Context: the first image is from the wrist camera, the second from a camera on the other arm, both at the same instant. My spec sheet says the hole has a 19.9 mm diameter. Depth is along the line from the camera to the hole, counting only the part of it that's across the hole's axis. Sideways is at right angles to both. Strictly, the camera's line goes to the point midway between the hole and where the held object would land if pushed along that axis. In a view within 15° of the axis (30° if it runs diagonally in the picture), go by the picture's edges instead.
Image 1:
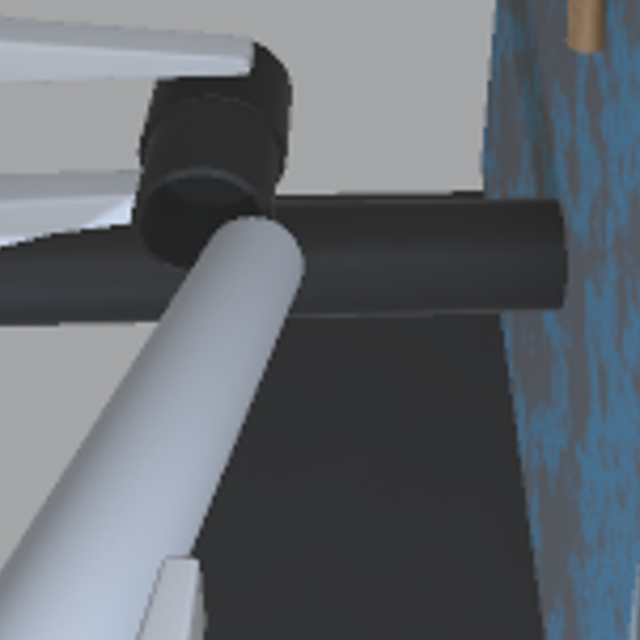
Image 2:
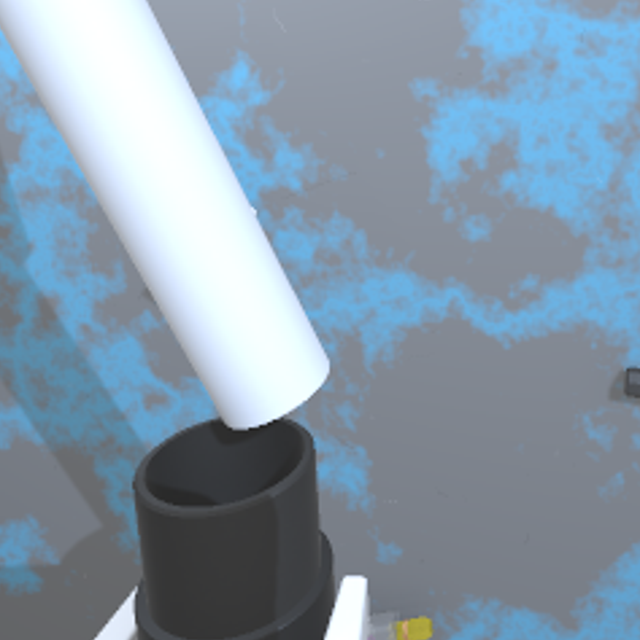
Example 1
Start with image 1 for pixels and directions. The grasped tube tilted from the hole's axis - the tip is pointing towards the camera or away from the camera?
away

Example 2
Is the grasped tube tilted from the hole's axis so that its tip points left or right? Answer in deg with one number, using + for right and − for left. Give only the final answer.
+10

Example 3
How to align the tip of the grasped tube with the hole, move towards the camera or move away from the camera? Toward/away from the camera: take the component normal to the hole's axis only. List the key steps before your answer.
Image 1: tip at (253, 264), hole at (201, 224)
Image 2: tip at (277, 389), hole at (227, 457)
Let g be the gap along the axis, d the offset away from image 1's camera, and s the offset to the right in image 1
s ≈ 9.0 mm
In image 1 it looks 5.1 mm out along the axis: 0.66 g + 0.75 d - 0.03 s = 5.1
In image 2 it looks 7.5 mm out along the axis: 0.85 g - 0.31 d + 0.42 s = 7.5
Solving: g = 5.3 mm, d = 2.5 mm
=> towards

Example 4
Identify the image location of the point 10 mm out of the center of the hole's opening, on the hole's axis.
(194, 268)

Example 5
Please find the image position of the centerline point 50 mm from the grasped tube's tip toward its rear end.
(163, 440)

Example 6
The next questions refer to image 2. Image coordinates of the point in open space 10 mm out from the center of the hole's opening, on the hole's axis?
(220, 388)

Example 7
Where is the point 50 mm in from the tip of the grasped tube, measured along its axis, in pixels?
(100, 59)

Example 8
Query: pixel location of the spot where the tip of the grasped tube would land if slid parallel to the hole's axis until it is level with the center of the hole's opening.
(280, 423)

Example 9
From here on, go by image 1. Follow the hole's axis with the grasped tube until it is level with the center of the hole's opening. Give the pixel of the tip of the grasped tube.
(256, 241)

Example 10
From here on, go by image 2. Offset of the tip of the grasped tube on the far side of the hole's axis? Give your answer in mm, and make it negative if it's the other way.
+6.0

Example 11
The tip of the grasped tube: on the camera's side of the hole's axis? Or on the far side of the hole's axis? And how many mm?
far side, 6.0 mm
